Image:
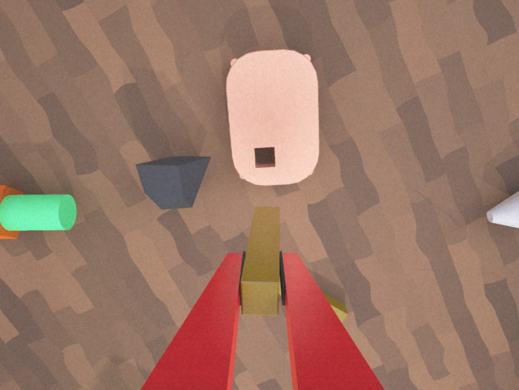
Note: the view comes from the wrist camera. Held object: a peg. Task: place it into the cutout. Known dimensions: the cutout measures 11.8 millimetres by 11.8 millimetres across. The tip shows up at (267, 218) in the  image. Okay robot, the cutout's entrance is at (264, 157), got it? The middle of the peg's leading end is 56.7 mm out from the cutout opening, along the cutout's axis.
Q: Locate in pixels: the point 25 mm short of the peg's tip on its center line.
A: (265, 241)
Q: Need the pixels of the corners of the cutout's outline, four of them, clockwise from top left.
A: (254, 148), (274, 146), (275, 166), (255, 168)
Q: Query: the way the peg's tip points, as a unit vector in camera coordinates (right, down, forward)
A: [0.05, -0.30, 0.95]
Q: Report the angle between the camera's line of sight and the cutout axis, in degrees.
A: 12
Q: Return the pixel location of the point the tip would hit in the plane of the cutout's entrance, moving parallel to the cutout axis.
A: (266, 183)
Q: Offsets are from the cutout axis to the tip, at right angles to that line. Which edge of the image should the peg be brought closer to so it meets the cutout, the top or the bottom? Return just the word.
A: top
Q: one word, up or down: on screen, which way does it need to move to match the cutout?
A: up
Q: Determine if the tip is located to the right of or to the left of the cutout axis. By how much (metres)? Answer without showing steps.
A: 0.0008 m right
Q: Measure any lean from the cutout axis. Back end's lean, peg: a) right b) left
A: b
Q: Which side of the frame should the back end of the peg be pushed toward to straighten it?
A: Right
